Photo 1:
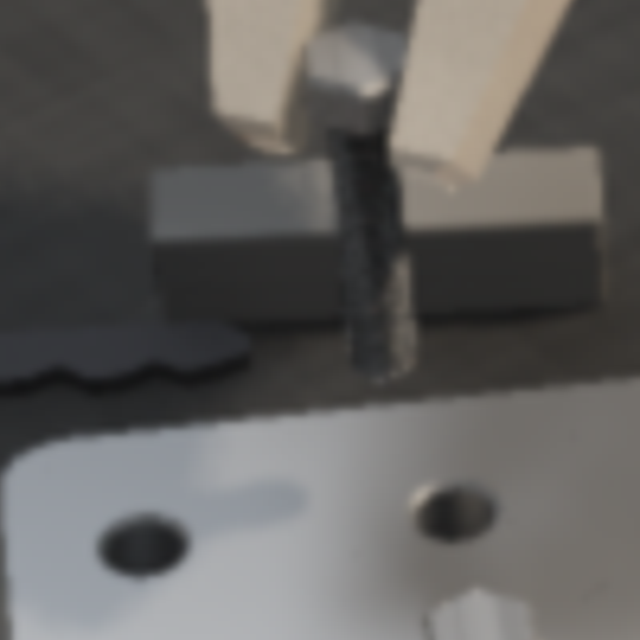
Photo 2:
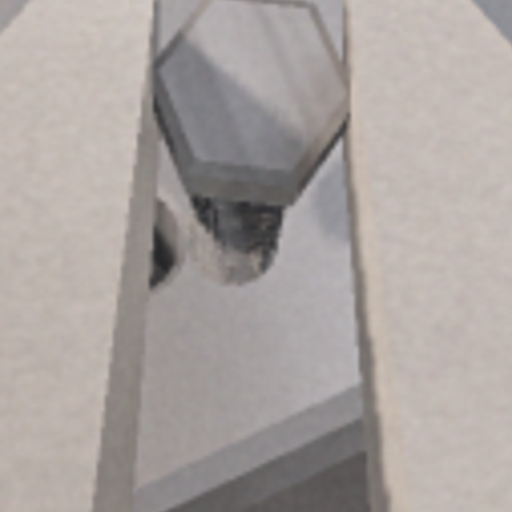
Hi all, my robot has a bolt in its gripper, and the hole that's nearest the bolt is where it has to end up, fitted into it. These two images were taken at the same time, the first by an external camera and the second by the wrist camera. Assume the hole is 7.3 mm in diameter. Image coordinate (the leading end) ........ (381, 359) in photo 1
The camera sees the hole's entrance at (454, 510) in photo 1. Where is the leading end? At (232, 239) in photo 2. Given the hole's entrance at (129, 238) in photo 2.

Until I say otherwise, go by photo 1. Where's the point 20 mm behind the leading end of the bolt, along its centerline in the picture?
(367, 182)
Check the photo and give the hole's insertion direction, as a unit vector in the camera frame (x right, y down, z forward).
[-0.04, 0.67, 0.74]
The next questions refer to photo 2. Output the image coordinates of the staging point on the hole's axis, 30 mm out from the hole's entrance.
(127, 107)
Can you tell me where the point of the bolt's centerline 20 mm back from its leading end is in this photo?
(243, 156)
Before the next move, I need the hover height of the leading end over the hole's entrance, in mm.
14
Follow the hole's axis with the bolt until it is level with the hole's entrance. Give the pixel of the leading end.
(224, 289)
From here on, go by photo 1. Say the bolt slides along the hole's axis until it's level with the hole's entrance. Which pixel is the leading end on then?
(393, 473)
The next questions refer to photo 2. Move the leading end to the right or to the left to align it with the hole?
left
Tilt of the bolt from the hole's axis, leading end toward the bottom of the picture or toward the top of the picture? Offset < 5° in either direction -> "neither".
neither
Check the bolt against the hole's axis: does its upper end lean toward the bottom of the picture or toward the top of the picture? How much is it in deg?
1° down
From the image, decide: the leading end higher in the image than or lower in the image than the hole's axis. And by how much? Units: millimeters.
3 mm lower
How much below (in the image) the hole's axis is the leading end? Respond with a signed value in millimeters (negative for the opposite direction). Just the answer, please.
3
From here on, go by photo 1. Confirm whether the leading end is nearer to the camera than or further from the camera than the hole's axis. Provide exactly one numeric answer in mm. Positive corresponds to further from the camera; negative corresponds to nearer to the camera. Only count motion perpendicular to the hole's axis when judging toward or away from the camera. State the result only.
6
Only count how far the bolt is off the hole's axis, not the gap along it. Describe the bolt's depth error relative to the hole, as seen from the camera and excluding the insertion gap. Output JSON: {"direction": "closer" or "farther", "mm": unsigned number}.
{"direction": "farther", "mm": 6}
